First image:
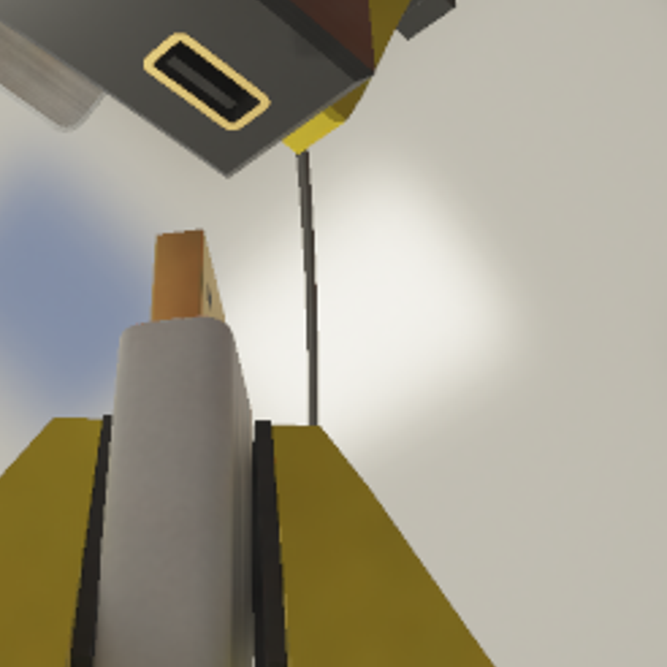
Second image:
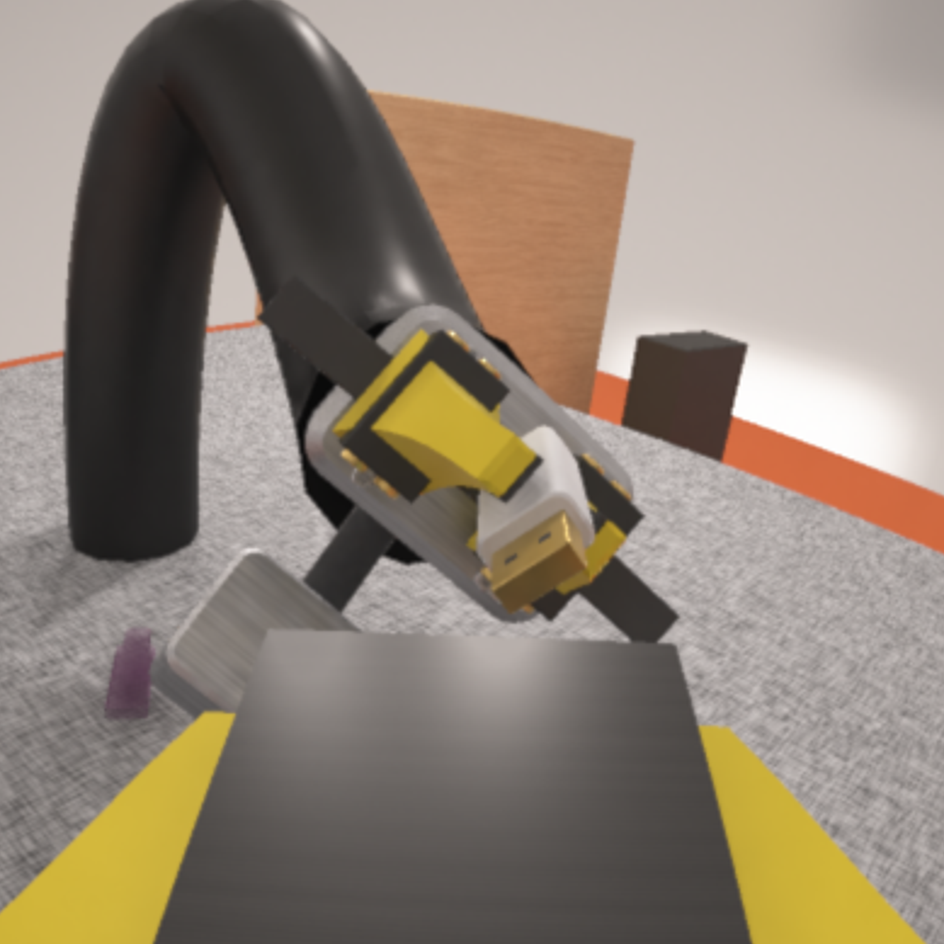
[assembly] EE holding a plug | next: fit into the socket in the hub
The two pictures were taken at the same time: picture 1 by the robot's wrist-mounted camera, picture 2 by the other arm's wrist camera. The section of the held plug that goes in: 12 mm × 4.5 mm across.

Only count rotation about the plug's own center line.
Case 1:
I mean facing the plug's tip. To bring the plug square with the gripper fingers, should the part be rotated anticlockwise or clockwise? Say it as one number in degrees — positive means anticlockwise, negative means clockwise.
12
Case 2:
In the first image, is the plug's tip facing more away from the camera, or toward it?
Away
